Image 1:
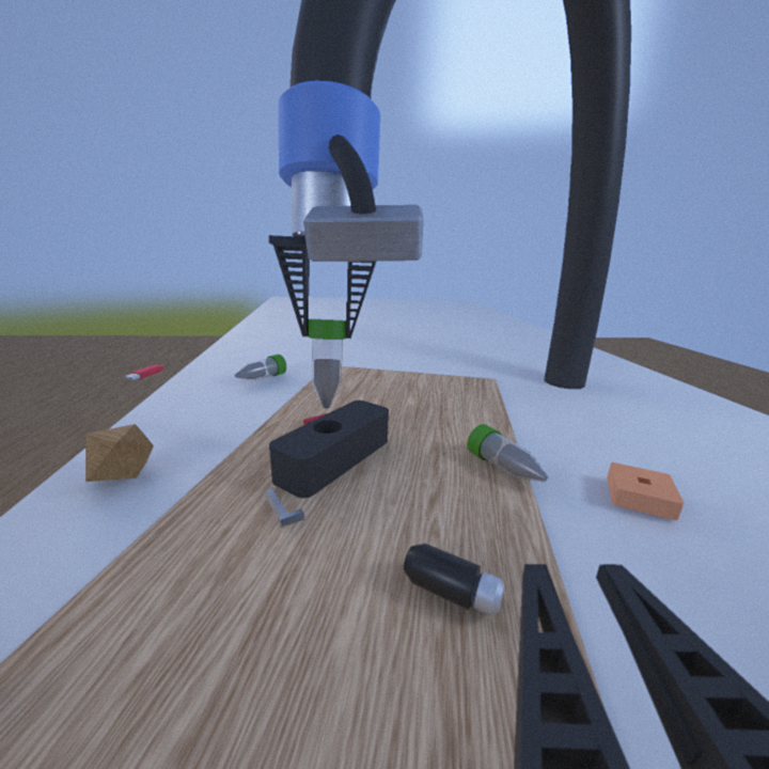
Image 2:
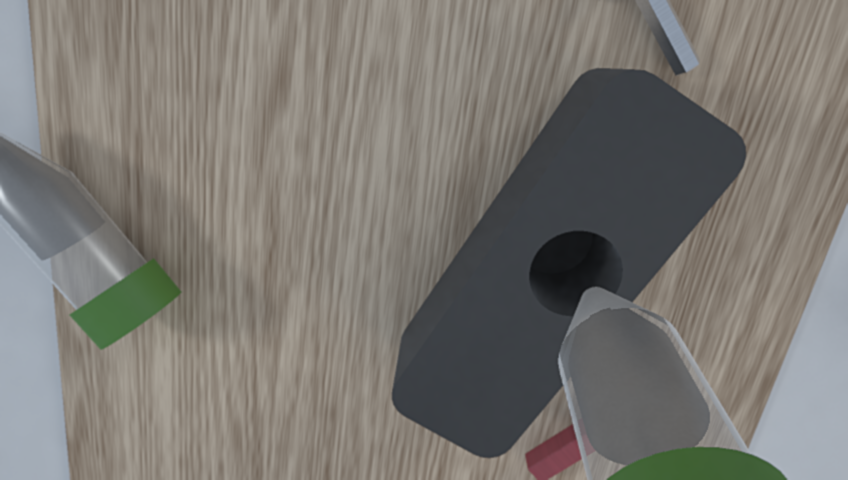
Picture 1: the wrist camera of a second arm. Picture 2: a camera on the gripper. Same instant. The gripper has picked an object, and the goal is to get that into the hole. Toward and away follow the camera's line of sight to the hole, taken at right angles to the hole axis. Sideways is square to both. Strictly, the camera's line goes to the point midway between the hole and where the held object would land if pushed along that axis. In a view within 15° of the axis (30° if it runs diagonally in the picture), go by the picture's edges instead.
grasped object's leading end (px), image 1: [326, 408]
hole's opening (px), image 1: [327, 426]
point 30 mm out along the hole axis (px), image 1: [327, 394]
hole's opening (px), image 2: [575, 274]
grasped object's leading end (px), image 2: [594, 298]
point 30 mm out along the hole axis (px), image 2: [605, 325]
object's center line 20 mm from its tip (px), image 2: [616, 350]
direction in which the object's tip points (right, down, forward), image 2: [0.05, -0.46, 0.89]
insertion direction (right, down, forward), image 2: [0.04, -0.31, 0.95]
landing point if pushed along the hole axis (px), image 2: [578, 271]
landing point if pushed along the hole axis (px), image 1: [326, 427]
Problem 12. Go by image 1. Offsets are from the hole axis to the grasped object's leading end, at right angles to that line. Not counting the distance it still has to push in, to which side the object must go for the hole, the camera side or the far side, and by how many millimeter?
To the far side, 1 mm.
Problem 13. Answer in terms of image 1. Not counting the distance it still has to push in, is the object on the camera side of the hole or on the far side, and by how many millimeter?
On the camera side, 1 mm.
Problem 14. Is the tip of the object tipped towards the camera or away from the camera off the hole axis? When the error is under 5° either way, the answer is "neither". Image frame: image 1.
towards
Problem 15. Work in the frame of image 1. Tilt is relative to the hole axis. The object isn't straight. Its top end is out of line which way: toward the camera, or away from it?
away
